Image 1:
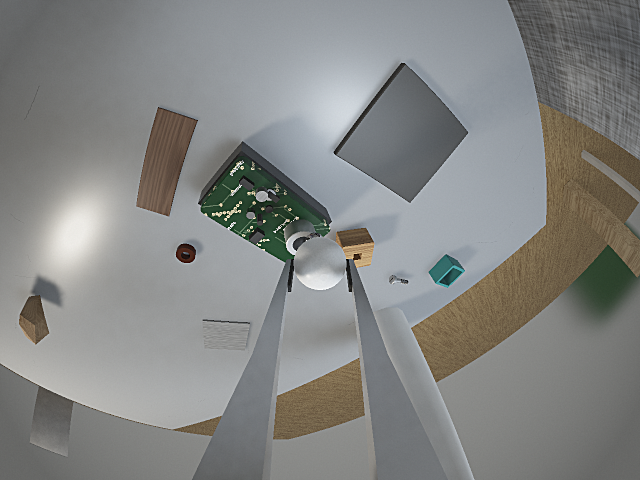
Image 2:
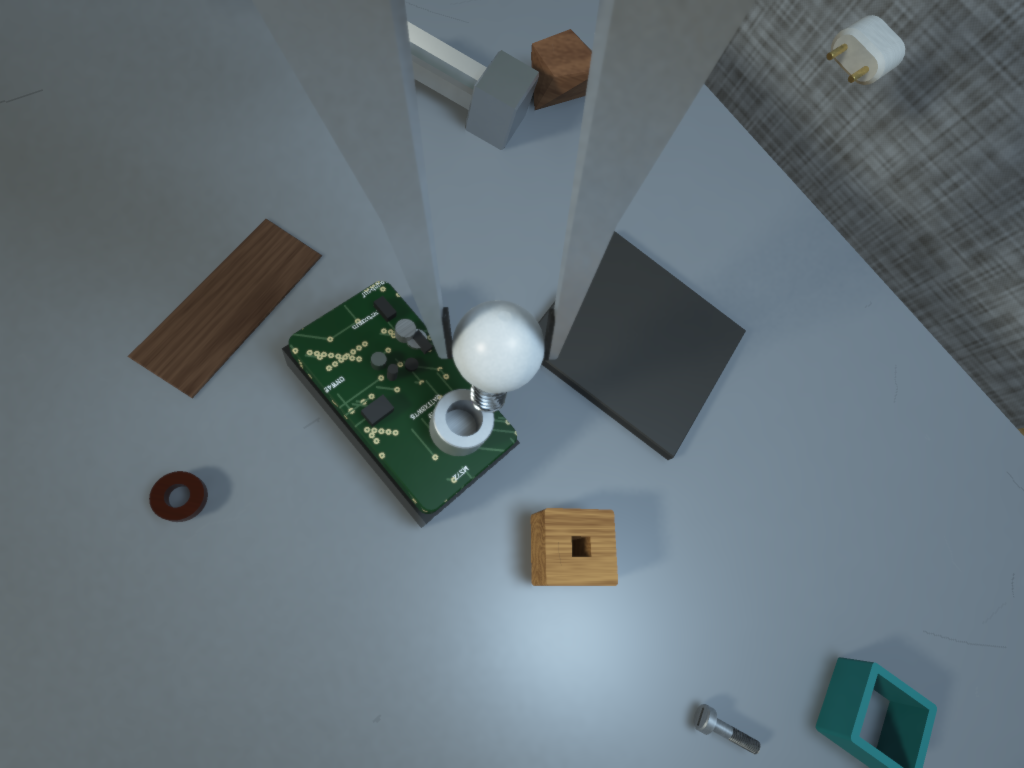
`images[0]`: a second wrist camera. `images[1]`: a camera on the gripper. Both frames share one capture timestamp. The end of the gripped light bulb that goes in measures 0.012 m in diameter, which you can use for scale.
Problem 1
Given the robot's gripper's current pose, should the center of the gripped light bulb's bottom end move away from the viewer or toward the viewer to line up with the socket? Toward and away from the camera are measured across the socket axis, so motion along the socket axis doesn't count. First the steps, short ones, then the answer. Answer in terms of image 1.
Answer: Image 1: leading end at [314, 241], socket at [302, 244]
Image 2: leading end at [487, 398], socket at [464, 417]
Let g be the gap along the axis, d the offset away from image 1's camera, and s the offset to the right in image 1
s ≈ 7.6 mm
In image 1 it looks -0.2 mm out along the axis: 0.67 g + 0.74 d - 0.03 s = -0.2
In image 2 it looks 9.4 mm out along the axis: 0.31 g - 0.74 d + 0.6 s = 9.4
Solving: g = 5.0 mm, d = -4.5 mm
=> Away
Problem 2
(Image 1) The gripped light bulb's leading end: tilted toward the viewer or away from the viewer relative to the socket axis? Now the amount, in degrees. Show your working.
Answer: If it were straight, the gripped light bulb would be seen about 42° from end-on
It's seen about 25° from end-on
Its rear end leans 42 - 25 = 17° toward the viewer, so its leading end points away from the viewer
=> Away, 17°
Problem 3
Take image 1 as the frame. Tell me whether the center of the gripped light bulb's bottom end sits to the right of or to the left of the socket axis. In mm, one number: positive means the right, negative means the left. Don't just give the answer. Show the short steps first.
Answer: Leading end at [314, 241], socket at [302, 244]
Gap along the axis ≈ 5.0 mm
Pushed straight in, it lands at [312, 235]
Its miss has a component of 12.1 px to the right
Scale that way ≈ 1.59 px/mm
Offset = 12.1 / 1.59 = 7.6 mm
=> 7.6
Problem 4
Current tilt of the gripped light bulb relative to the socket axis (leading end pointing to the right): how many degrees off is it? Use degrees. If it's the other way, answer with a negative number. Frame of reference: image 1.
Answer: 2
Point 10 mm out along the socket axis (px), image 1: [305, 255]
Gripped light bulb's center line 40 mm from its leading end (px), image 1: [323, 276]
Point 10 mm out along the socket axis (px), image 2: [469, 409]
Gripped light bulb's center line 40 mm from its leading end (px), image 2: [504, 319]
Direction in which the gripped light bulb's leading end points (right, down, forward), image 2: [-0.15, 0.57, 0.81]
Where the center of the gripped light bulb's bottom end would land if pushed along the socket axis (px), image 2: [484, 402]
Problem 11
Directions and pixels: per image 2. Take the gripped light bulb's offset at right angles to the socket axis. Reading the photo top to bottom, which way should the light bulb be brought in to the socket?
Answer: Toward the bottom
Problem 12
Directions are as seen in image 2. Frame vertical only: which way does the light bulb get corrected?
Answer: Toward the bottom
